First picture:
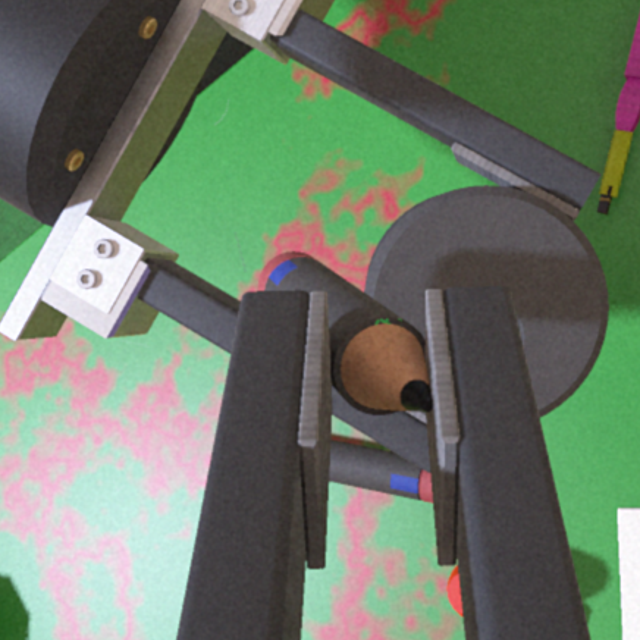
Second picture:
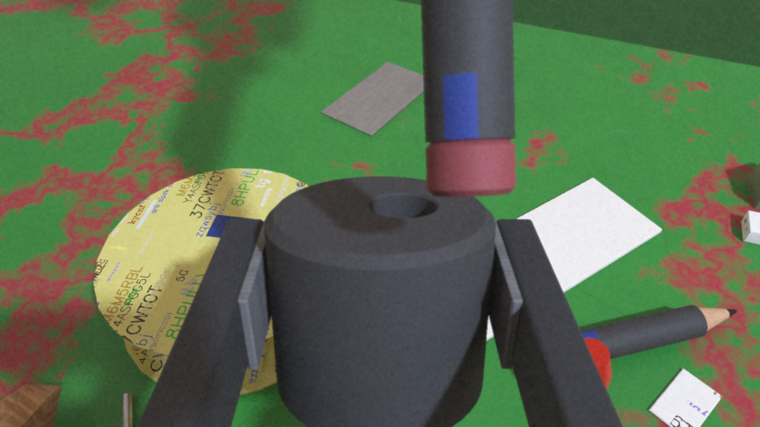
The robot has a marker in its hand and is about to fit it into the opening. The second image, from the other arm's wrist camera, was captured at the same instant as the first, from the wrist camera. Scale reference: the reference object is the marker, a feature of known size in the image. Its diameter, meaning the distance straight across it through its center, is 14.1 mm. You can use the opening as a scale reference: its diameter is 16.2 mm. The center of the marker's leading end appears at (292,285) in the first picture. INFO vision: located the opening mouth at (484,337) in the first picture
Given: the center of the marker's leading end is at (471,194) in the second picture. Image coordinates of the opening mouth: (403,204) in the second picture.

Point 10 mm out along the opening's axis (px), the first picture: (489,343)
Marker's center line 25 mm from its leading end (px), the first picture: (319,309)
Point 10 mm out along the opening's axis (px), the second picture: (403,164)
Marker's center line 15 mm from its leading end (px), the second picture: (468,99)
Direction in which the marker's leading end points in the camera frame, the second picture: [0.04, 1.00, 0.09]
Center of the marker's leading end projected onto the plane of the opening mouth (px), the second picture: (464,289)
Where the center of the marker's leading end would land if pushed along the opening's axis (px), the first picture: (298,280)
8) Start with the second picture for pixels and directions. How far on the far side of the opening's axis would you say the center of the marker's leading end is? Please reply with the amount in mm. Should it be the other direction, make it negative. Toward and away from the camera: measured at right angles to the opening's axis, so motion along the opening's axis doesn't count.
-40.0
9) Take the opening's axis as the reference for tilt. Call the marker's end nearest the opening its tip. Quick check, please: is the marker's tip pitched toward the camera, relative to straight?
Yes
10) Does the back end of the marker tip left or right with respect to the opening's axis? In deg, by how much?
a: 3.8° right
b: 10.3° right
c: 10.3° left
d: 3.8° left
d
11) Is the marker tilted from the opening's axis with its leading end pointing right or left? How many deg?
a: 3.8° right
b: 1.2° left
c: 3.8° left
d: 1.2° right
a
